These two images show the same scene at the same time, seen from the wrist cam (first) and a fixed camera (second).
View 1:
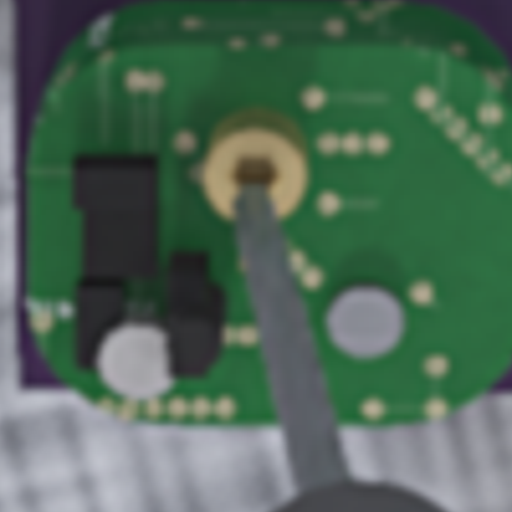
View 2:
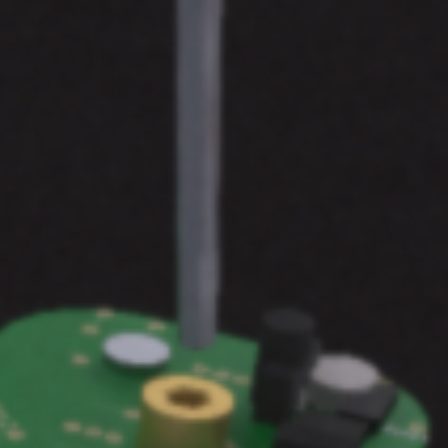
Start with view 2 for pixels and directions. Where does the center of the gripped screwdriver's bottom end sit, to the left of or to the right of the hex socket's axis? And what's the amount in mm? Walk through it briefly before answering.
Tip at (196, 342), hex socket at (188, 397)
Gap along the axis ≈ 5.7 mm
Pushed straight in, it lands at (187, 397)
Its miss has a component of 0.1 px to the left
Scale that way ≈ 10.46 px/mm
Offset = 0.1 / 10.46 = 0.0 mm
Answer: 0.0 mm
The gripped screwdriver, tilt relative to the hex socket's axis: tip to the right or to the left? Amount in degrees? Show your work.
Tip at (196, 342)
30 mm back along its center line: (198, 39)
If it were straight, that would be at (247, 31)
The difference has a component of 46.3 px to the left
At about 11.36 px/mm, that's 46.3 / 11.36 = 4.1 mm
Its rear end leans asin(4.1 / 30) = 8° that way, so its tip points to the right
Answer: right, 8°
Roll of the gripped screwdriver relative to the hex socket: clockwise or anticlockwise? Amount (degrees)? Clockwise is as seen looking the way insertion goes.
Hard to tell from this view: somewhere between 17° clockwise and 13° anticlockwise. I'd look again from closer, or from another side.
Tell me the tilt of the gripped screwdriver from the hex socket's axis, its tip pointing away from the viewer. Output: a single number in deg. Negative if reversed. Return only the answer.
4
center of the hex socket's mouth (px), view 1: (255, 177)
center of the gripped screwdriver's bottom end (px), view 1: (252, 202)
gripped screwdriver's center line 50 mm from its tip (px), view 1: (305, 415)
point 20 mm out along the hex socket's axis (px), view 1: (244, 272)
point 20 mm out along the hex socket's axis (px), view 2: (219, 199)
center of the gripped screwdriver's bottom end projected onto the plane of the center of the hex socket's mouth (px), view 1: (255, 177)
